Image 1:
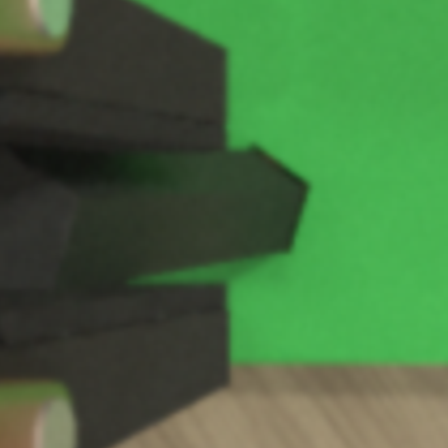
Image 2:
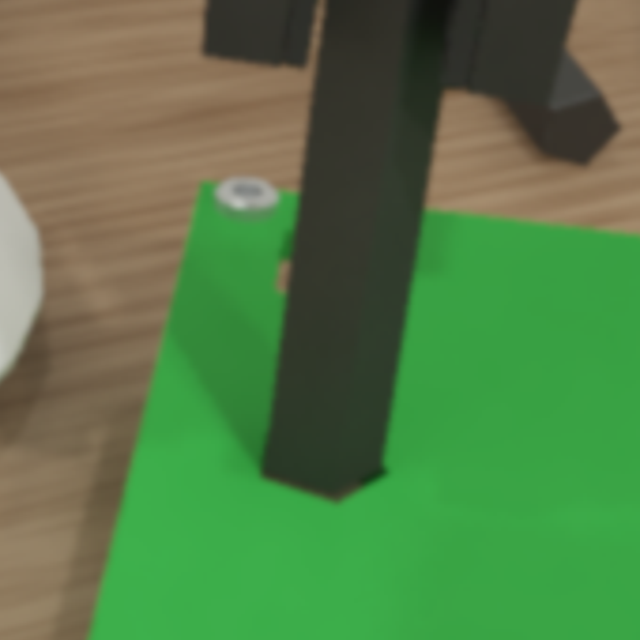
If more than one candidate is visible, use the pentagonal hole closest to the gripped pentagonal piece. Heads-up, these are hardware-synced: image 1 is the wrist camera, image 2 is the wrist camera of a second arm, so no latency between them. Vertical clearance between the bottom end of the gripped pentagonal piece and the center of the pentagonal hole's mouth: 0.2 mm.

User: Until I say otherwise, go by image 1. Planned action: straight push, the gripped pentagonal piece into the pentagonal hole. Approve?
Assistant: Yes. It's lined up and straight, so push it straight in.
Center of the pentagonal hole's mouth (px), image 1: (254, 204)
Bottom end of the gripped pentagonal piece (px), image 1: (253, 206)
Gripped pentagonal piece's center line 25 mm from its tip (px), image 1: (177, 212)
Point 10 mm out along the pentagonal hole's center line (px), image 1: (227, 206)
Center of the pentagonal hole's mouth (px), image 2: (319, 463)
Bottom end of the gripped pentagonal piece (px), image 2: (317, 460)
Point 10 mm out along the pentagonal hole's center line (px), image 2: (333, 371)
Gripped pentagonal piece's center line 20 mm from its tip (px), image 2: (345, 271)
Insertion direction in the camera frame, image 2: [-0.04, 0.83, 0.56]
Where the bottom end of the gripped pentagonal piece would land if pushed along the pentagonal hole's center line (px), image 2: (317, 462)
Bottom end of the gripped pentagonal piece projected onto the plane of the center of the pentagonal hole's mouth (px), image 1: (253, 206)
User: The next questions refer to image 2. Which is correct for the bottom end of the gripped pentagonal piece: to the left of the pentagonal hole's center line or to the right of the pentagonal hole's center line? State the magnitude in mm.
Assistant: 0.2 mm left
